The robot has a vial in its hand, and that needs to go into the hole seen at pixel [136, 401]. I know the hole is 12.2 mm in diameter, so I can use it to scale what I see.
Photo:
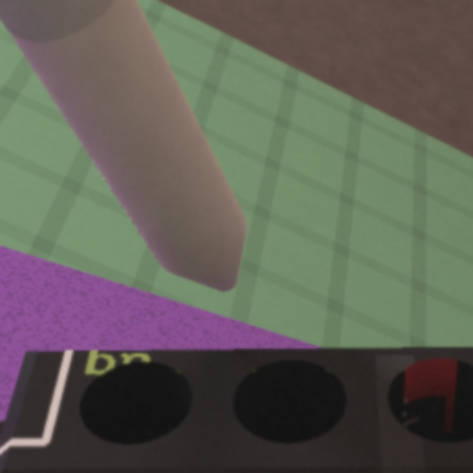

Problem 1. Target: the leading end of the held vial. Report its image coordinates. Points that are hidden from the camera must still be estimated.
[226, 281]
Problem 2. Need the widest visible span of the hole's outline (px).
114 px
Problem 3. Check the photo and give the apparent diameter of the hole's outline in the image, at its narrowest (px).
81 px
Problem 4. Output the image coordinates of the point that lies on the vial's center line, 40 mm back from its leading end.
[89, 43]
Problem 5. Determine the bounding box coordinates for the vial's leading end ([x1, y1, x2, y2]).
[215, 272, 237, 291]
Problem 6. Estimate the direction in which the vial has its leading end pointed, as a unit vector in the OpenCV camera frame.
[0.26, 0.56, 0.79]
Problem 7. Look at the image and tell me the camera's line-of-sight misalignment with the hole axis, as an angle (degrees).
44°
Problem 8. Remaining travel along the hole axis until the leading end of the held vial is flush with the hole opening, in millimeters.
3 mm
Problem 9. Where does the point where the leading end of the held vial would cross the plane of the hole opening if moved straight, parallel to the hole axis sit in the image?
[228, 302]
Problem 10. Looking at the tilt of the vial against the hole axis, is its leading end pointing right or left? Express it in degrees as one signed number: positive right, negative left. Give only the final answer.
+15
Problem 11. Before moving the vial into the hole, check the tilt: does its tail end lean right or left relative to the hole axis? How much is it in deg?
left, 15°
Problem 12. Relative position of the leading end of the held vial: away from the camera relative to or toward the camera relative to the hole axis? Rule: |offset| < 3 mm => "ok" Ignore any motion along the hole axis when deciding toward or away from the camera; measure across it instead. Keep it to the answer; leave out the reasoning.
away
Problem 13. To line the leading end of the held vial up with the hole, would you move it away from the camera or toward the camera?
toward
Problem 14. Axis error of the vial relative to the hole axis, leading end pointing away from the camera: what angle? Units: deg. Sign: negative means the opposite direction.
+14
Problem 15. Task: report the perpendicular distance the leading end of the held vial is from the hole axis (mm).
18 mm
